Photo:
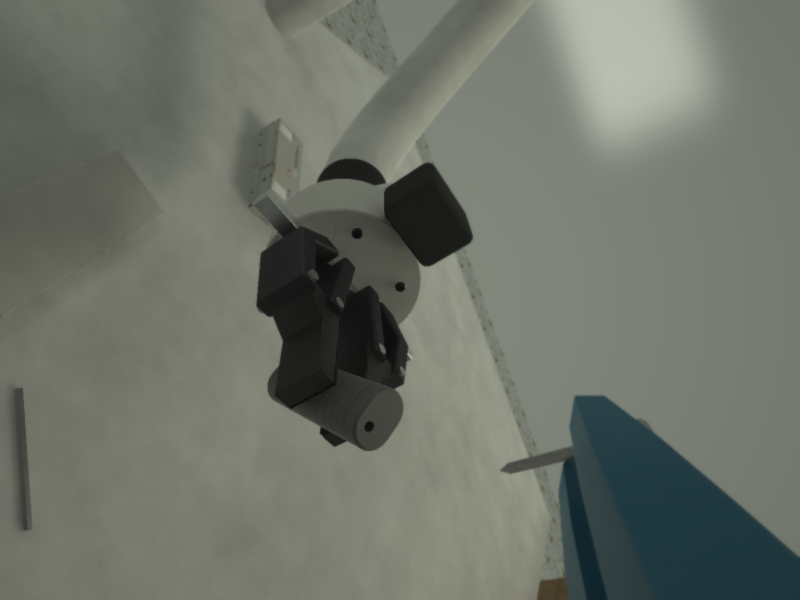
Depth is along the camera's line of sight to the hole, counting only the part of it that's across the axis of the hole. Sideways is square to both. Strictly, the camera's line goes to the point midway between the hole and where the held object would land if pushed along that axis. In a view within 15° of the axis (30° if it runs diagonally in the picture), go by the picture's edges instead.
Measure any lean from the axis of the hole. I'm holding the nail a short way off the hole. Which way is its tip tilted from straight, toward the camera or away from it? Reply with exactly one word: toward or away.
away

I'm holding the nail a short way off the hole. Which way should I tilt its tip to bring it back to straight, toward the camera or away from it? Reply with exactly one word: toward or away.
toward

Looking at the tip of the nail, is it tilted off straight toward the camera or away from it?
Away

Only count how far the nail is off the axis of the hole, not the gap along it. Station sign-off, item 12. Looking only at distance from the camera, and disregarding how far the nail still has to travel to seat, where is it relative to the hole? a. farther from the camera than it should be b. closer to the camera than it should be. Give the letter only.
a

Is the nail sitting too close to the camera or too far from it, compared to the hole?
Too far

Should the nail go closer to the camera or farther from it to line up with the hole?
Closer

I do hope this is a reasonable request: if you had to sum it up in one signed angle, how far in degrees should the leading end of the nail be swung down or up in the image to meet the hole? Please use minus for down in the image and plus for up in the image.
+21.1°

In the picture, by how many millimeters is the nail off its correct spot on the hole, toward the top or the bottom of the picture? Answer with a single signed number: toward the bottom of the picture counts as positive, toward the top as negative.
-3.7 mm

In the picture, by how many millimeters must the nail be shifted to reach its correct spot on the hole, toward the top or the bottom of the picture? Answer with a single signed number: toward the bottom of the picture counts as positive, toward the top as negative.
+3.7 mm
